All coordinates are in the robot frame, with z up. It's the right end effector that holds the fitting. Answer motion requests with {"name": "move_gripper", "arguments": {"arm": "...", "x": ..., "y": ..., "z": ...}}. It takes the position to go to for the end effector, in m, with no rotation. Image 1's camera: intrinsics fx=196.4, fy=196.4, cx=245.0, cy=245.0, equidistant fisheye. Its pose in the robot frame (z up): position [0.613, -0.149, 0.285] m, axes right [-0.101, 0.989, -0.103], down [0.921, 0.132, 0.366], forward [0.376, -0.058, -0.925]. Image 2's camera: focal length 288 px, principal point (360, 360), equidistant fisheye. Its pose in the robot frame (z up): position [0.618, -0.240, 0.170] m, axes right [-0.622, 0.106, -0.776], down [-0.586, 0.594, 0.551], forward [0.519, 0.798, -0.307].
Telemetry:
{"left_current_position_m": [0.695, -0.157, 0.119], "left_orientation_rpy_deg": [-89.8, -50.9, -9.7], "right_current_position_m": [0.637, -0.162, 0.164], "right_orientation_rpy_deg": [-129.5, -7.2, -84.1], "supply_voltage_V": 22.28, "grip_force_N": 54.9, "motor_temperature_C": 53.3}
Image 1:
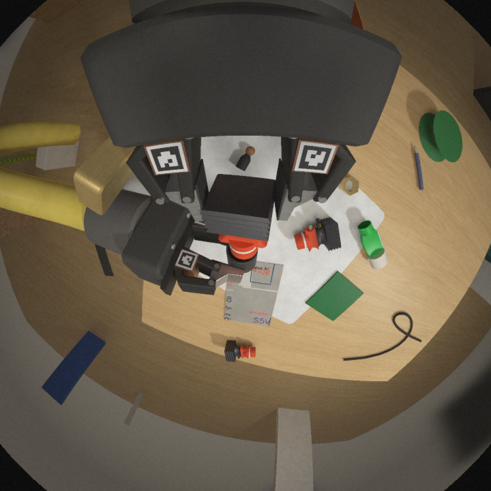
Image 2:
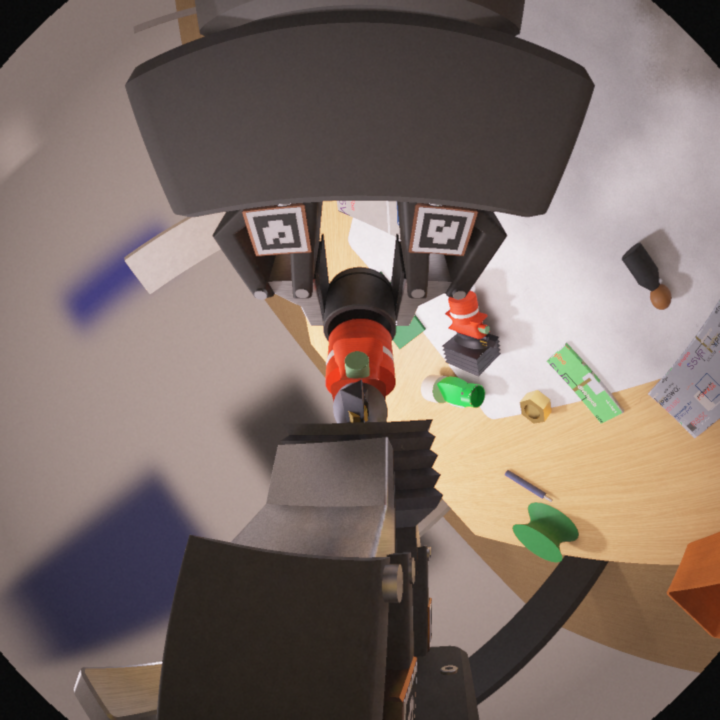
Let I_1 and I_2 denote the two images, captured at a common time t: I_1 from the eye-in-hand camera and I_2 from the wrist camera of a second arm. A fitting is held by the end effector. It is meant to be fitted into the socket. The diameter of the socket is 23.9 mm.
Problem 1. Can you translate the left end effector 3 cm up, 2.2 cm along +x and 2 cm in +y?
{"name": "move_gripper", "arguments": {"arm": "left", "x": 0.717, "y": -0.137, "z": 0.149}}
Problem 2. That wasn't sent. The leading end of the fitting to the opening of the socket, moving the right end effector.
{"name": "move_gripper", "arguments": {"arm": "right", "x": 0.639, "y": -0.164, "z": 0.162}}
